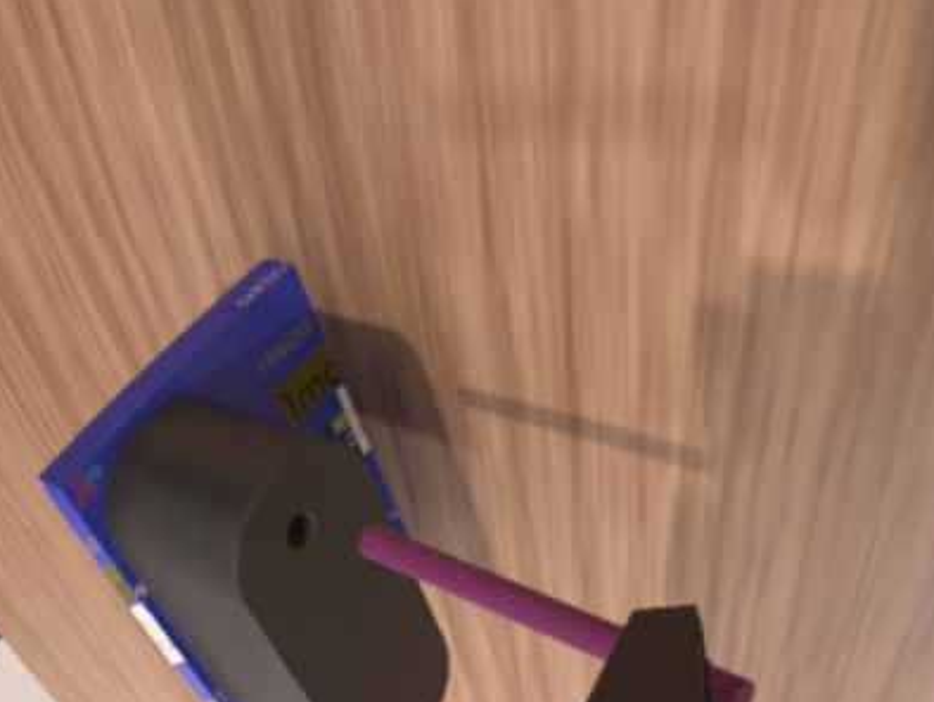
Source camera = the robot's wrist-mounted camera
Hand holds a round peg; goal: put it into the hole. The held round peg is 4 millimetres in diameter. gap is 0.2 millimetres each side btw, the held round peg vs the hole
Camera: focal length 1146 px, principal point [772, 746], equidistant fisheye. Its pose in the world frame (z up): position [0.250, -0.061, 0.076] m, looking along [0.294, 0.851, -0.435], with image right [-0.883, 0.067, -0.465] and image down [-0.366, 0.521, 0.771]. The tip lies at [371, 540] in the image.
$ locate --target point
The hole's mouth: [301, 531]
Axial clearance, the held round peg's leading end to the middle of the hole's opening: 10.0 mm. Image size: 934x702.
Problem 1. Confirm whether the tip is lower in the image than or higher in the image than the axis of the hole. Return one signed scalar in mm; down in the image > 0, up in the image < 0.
-2.2
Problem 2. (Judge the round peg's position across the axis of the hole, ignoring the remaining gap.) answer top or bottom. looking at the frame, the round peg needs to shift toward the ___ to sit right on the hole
bottom
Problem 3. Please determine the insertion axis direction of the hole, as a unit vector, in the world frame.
[1.00, -0.02, 0.00]
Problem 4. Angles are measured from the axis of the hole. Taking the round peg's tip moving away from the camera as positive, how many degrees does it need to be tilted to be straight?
-5°
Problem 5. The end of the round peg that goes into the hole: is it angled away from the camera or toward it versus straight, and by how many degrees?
Away from the camera, 5°
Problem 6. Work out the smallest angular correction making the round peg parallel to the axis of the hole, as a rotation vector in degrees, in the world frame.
[0, -3, -4]
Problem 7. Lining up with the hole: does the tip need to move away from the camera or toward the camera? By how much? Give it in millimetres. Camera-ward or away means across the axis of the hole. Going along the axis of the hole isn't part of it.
toward, 1.2 mm
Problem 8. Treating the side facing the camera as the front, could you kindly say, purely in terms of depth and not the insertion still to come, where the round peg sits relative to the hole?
Behind it
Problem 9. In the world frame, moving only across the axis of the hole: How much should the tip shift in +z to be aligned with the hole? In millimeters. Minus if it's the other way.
+2.5
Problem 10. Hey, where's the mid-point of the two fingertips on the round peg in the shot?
[676, 647]
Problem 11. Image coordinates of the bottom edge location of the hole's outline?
[294, 547]
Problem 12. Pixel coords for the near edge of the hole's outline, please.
[290, 526]
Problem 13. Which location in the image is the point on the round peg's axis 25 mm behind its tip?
[529, 607]
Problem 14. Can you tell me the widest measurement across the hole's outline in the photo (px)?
36 px
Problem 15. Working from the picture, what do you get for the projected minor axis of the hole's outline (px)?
23 px
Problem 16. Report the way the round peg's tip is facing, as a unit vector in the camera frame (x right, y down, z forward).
[-0.86, -0.38, 0.35]
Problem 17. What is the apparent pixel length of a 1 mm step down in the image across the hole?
8.3
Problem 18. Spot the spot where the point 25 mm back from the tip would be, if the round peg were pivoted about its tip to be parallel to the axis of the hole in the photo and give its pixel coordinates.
[539, 608]
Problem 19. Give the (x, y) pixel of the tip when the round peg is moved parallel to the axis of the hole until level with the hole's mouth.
[314, 517]
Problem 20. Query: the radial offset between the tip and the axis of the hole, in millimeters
2.5 mm
